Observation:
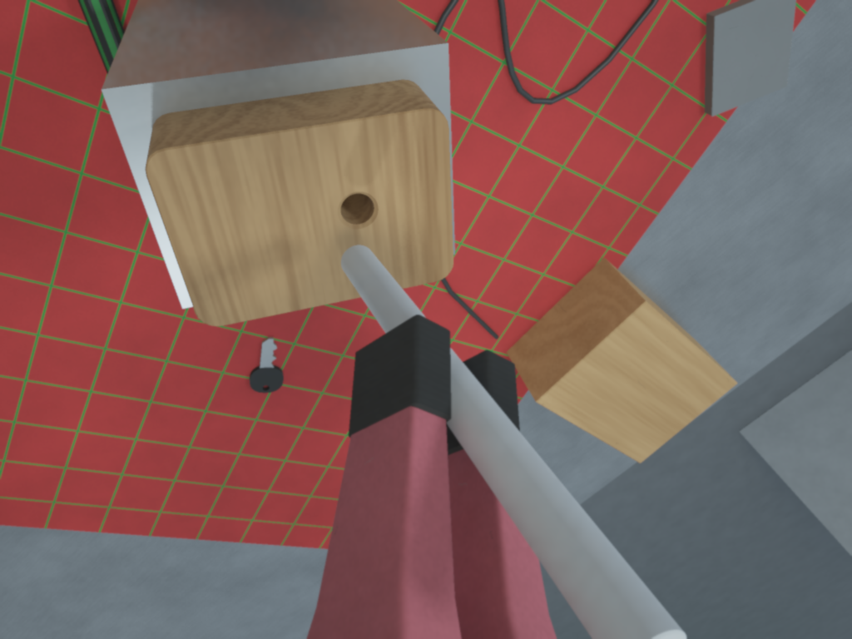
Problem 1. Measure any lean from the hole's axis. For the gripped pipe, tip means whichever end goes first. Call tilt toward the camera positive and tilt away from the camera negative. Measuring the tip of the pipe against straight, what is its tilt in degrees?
-5.6°
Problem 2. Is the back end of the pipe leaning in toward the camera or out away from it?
toward
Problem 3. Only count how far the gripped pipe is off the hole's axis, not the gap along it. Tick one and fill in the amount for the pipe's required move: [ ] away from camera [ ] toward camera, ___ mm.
Toward camera, 1.8 mm
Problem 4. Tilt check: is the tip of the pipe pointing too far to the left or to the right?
left
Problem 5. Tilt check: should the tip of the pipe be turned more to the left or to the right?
right
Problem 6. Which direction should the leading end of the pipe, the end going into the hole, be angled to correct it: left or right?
right
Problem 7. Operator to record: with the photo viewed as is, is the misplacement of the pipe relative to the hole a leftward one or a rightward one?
Leftward
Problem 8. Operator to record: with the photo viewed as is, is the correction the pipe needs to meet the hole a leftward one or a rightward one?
Rightward
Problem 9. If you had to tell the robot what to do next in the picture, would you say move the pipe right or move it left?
I'd say move it right.
